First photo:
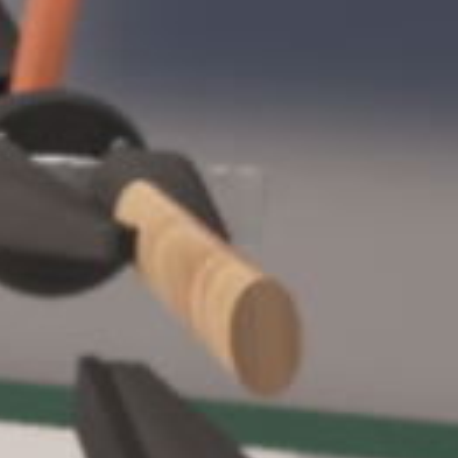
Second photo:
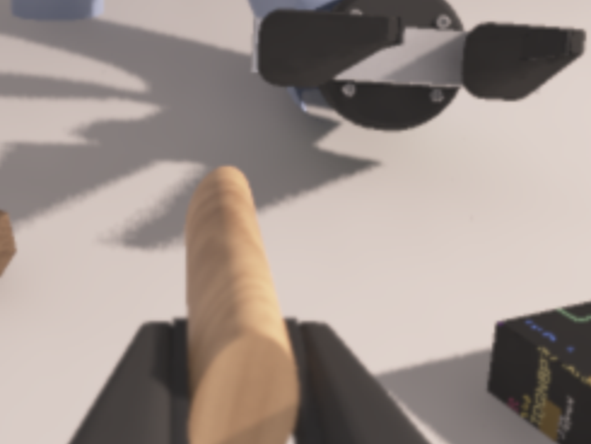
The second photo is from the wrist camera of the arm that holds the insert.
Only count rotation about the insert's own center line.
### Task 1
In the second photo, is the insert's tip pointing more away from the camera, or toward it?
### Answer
away
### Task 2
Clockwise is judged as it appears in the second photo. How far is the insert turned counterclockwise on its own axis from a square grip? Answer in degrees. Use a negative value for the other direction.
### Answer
-12.0
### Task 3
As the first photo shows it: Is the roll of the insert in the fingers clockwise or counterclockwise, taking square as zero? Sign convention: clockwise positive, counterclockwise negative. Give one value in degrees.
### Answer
-12.0
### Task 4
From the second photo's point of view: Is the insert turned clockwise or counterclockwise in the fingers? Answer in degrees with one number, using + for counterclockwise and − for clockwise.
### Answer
-12.0
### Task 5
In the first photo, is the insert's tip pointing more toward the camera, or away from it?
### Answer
toward
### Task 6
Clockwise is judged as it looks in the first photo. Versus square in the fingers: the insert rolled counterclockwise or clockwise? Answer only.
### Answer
counterclockwise
